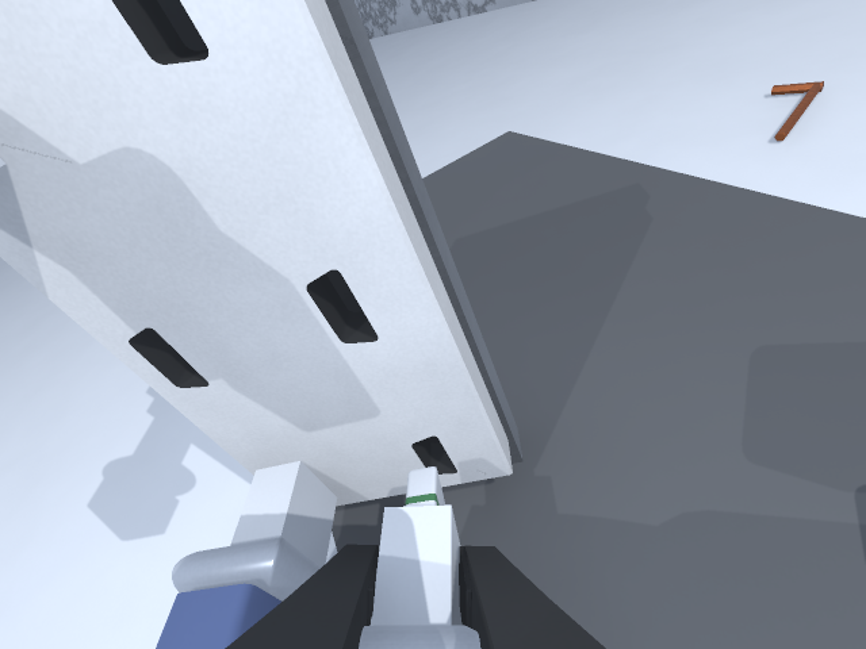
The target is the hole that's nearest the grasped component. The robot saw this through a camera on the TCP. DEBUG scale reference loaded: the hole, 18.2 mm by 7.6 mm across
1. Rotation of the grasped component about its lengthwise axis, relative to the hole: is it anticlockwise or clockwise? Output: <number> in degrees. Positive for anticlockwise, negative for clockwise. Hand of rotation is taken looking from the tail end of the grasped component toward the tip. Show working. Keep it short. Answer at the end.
Across its tip, its midline runs from [413, 486] to [440, 485]
Matched to the hole, that would run from [414, 487] to [440, 483]
So it's rolled about 12° clockwise
So: -12
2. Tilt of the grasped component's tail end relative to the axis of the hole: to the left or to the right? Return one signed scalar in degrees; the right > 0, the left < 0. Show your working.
Tip at [427, 485]
30 mm back along its center line: [420, 638]
If it were straight, that would be at [425, 638]
The difference has a component of 5.0 px to the left
At about 5.45 px/mm, that's 5.0 / 5.45 = 0.9 mm
Its tail end leans asin(0.9 / 30) = 2° that way, so its tip points to the right
So: -2
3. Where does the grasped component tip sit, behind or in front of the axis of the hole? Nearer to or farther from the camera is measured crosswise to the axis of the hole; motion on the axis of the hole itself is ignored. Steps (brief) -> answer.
Tip at [427, 485], hole at [434, 457]
Gap along the axis ≈ 10.8 mm
Pushed straight in, it lands at [427, 446]
Its miss has a component of 11.4 px toward the viewer
Scale that way ≈ 2.21 px/mm
Offset = 11.4 / 2.21 = 5.2 mm
So: In front
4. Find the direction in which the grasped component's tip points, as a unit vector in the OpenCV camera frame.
[0.03, -0.66, 0.75]
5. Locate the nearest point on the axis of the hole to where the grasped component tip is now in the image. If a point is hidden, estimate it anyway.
[434, 497]
